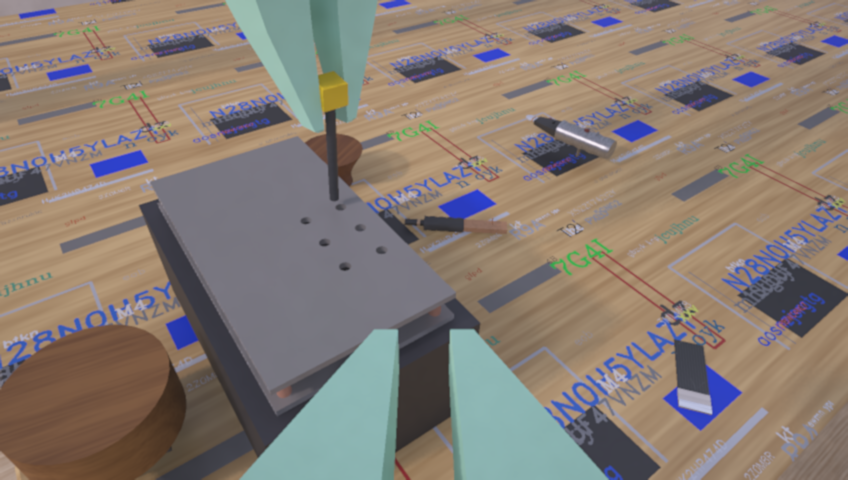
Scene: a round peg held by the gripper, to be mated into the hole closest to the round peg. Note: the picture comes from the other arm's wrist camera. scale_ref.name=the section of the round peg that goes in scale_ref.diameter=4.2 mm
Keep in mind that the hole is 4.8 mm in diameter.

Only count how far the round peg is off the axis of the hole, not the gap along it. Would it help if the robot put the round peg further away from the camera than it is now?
No
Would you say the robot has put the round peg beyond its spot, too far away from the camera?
Yes
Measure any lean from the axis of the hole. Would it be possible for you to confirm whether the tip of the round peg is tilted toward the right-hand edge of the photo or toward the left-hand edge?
It is tilted toward the left-hand edge.
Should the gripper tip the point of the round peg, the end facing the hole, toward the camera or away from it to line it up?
Toward the camera
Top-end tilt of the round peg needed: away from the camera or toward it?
The top end needs tilting 4° away from the camera.
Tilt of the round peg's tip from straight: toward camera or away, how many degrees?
Away, 4°
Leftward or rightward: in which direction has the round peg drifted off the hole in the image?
Leftward
